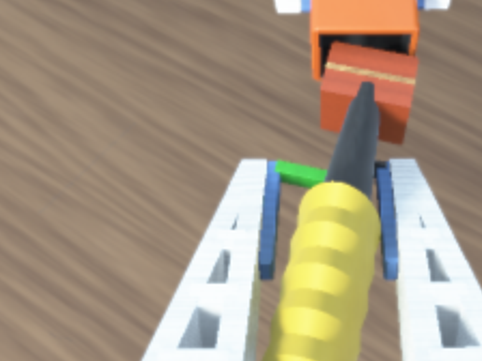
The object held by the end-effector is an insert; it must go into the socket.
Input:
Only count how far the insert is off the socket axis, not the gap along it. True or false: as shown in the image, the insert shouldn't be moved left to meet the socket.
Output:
False

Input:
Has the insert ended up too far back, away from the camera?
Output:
Yes

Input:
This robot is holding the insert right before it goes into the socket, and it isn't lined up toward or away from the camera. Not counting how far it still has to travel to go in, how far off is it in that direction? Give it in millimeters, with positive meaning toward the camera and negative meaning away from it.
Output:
-1.9 mm

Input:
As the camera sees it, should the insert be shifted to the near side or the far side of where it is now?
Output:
the near side

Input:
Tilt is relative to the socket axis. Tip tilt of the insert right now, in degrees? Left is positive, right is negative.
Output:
-13°
